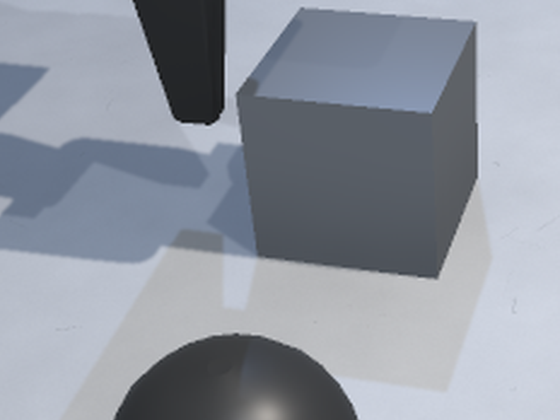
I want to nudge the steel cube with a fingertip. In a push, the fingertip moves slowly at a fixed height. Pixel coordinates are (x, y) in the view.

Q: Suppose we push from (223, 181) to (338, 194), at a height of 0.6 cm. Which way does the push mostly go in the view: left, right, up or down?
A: right

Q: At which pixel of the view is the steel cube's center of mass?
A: (366, 138)

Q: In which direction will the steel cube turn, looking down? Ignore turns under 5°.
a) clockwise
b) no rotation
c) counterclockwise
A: b
